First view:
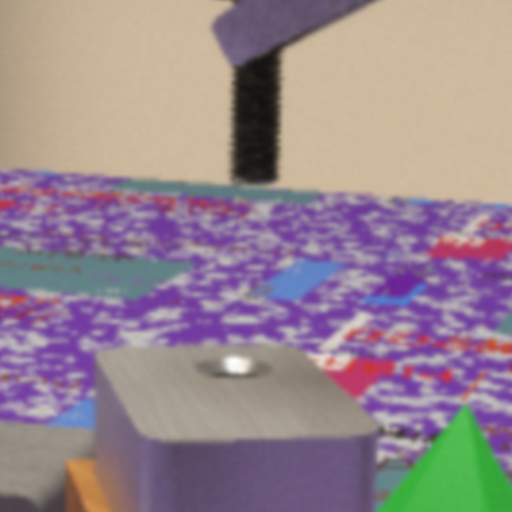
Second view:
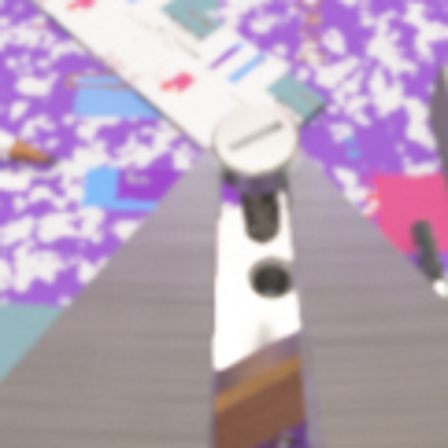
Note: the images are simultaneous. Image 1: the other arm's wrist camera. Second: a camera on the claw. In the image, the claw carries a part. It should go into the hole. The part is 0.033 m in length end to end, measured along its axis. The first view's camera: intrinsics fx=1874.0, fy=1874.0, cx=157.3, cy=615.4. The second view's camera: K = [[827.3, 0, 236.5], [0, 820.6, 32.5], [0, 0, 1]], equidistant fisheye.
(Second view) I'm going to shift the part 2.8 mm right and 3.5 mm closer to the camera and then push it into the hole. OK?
Not yet. That move goes the wrong way. Tilt the part's rear end 3 degrees right, pivoting on its leading end. Move the part 2.8 mm right and 3.5 mm farther from the camera. Then push it straight in.
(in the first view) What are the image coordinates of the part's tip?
(254, 180)
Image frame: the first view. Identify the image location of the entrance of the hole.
(233, 368)
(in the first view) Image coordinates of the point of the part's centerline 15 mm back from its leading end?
(256, 78)
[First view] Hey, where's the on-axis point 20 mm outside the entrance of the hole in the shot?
(237, 242)
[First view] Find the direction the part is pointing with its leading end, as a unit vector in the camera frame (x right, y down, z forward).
[0.00, 0.91, 0.42]
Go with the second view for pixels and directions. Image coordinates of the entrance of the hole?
(271, 277)
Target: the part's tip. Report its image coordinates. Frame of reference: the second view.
(262, 229)
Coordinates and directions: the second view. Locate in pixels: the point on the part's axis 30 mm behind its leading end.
(256, 147)
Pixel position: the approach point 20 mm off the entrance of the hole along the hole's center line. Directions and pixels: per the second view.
(274, 238)
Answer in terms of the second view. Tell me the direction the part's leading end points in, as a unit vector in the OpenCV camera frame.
[0.06, 0.67, 0.74]
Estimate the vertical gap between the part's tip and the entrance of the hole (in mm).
30.2 mm
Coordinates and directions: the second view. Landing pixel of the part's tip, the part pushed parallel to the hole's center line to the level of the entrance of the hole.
(258, 290)
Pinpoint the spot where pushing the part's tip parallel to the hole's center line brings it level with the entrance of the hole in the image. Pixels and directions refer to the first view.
(247, 374)
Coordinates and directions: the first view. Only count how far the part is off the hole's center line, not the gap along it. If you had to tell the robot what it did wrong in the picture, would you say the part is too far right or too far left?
I'd say it's too far right.
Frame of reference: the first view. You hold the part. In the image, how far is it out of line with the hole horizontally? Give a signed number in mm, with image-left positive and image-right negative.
-2.3 mm
